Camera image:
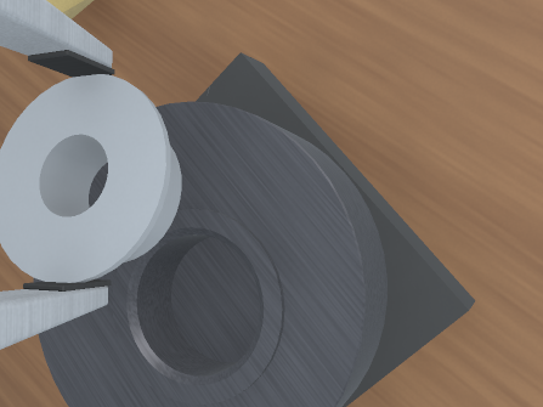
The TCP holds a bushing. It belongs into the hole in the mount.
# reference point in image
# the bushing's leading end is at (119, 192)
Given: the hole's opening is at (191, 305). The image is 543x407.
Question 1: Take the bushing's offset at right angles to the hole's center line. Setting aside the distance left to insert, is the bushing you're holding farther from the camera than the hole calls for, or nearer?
Farther

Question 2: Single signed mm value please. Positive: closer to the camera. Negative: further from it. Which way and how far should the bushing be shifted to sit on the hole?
15.6

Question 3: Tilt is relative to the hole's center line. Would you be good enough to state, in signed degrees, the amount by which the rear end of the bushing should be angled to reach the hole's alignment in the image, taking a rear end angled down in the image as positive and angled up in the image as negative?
+9°

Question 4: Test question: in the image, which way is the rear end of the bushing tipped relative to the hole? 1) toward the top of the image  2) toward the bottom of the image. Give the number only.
1
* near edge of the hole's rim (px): (256, 306)
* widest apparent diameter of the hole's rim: 143 px
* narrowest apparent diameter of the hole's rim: 123 px
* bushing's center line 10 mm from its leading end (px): (95, 183)
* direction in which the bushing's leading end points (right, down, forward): [0.36, 0.19, 0.91]
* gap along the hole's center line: 9.5 mm
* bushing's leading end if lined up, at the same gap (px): (172, 310)
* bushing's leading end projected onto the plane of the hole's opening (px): (140, 195)
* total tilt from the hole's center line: 9 degrees
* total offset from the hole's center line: 35.0 mm
